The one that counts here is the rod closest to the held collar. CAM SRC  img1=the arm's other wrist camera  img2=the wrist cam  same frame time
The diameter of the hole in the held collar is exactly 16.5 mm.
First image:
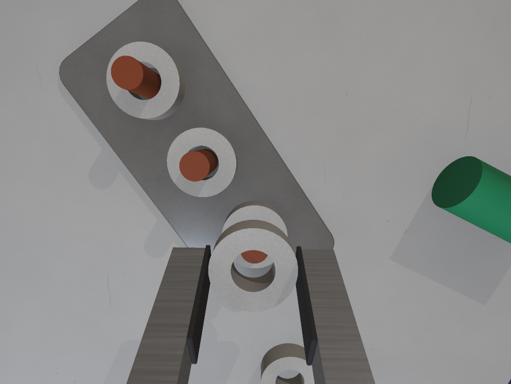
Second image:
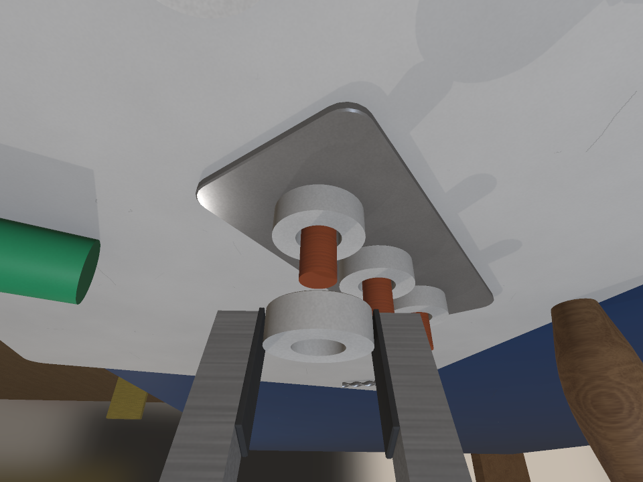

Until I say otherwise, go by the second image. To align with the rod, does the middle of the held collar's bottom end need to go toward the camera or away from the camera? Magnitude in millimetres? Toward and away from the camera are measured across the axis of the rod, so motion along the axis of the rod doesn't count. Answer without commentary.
Toward, 0.7 mm

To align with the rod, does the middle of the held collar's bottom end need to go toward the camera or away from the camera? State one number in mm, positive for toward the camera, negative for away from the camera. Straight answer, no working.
0.7
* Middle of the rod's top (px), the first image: [254, 250]
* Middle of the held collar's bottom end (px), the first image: [253, 258]
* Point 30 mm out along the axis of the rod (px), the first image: [254, 283]
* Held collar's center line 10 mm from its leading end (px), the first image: [253, 269]
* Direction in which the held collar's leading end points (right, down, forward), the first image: [0.00, -0.18, 0.98]
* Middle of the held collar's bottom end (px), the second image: [319, 312]
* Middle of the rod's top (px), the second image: [317, 280]
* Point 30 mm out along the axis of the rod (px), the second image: [316, 375]
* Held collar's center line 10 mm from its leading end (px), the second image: [318, 344]
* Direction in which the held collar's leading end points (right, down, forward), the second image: [0.01, -0.83, 0.55]
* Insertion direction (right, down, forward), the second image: [0.01, -0.83, 0.55]
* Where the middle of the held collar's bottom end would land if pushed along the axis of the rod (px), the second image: [319, 281]
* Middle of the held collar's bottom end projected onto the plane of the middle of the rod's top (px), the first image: [253, 248]
